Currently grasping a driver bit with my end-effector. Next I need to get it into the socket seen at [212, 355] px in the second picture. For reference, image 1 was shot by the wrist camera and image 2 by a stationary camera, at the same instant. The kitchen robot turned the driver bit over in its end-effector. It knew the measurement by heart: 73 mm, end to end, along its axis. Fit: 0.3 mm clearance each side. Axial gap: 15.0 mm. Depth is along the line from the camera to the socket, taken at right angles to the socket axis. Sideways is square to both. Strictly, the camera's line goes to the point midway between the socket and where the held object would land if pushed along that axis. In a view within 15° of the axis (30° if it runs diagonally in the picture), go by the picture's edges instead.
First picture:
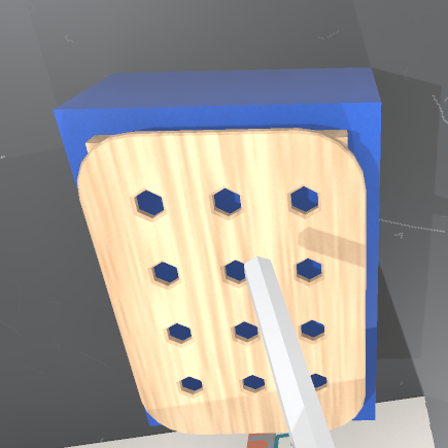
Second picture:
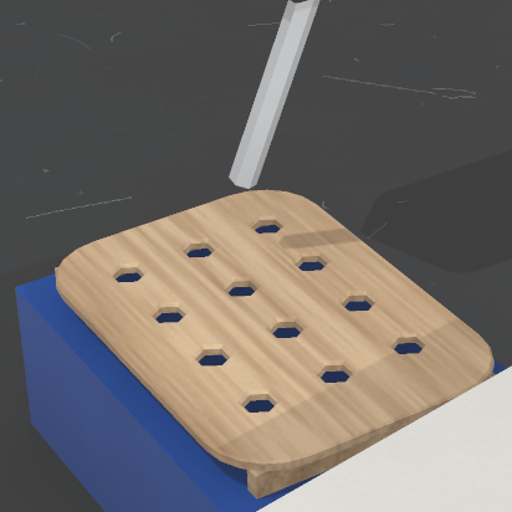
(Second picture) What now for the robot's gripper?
Swing the driver bit's rear end 20° to the left, pivoting on its tip. Shift the driver bit 7.6 mm to the left and 34.9 mm toward the viewer. Then slide it straight in.
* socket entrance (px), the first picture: (178, 335)
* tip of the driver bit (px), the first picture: (257, 266)
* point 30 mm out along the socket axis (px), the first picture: (137, 440)
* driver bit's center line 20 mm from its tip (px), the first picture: (282, 349)
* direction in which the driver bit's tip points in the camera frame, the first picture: [-0.31, -0.62, 0.72]
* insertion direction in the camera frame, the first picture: [-0.02, -0.52, 0.85]
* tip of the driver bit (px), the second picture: (242, 182)
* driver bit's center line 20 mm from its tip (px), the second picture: (272, 92)
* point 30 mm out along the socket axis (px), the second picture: (202, 211)
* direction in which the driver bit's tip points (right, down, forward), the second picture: [-0.28, 0.86, 0.43]
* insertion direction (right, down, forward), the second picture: [0.06, 0.89, 0.45]
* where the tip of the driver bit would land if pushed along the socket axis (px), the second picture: (246, 249)
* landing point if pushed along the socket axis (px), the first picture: (266, 227)
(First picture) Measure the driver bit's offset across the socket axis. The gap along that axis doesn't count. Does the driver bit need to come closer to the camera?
No.
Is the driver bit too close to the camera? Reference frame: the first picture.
Yes.
